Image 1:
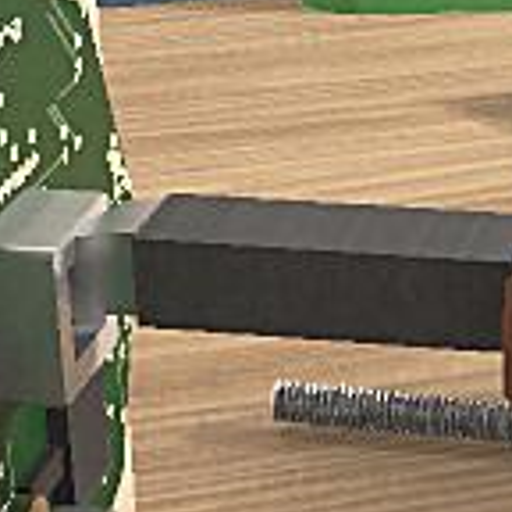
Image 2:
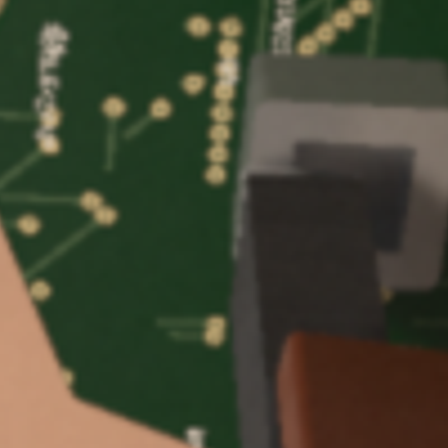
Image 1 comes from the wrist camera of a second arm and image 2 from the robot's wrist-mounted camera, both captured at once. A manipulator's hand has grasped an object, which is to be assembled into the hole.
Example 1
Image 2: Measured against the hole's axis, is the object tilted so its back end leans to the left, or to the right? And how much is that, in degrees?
0°
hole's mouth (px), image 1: (87, 297)
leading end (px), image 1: (84, 254)
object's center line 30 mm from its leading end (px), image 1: (436, 277)
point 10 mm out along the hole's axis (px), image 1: (201, 305)
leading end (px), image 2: (290, 198)
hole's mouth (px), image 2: (348, 197)
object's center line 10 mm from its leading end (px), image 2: (299, 275)
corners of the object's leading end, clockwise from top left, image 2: (261, 167), (327, 170), (320, 229), (254, 225)
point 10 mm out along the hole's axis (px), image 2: (360, 274)
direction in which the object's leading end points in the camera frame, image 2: [-0.01, -0.62, 0.78]
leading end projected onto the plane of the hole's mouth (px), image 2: (290, 197)
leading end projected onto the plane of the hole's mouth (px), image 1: (82, 254)
